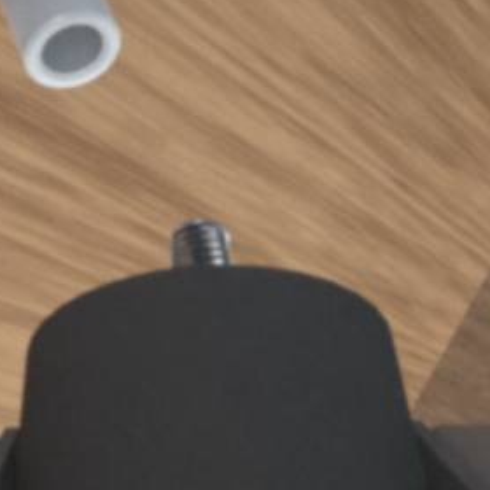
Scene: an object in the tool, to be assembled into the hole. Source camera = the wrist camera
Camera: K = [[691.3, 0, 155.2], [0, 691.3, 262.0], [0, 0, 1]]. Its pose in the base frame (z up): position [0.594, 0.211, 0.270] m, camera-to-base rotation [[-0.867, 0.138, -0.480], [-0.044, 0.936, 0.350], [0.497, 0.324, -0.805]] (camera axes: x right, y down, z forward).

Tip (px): (199, 235)
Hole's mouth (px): (74, 53)
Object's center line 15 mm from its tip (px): (207, 368)
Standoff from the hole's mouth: 22 mm
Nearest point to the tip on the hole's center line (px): (147, 222)
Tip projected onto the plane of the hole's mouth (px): (126, 79)
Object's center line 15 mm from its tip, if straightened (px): (261, 368)

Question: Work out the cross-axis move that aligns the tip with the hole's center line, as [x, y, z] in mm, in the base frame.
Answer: [7.5, -3.0, 2.4]

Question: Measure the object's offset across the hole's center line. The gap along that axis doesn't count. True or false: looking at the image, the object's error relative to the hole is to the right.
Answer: True

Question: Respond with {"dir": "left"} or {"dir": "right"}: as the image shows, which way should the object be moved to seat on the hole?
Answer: {"dir": "left"}

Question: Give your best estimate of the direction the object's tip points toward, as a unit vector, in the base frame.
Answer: [-0.38, -0.56, -0.74]

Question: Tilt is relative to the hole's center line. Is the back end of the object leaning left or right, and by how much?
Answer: Left, 17.2°

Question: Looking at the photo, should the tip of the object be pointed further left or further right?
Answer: It should be pointed further left.

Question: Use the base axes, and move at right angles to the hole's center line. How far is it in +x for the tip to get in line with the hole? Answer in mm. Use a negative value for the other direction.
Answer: 8

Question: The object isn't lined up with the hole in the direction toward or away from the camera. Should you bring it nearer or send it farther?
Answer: Nearer

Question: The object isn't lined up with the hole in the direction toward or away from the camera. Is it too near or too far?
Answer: Too far

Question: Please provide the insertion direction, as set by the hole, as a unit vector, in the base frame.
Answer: [0.00, -0.63, -0.78]

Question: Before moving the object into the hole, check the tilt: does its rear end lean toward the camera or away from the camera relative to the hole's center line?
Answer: Toward

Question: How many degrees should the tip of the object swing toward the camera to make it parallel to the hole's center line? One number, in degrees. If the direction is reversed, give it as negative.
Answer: 14.4
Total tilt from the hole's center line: 22.3°
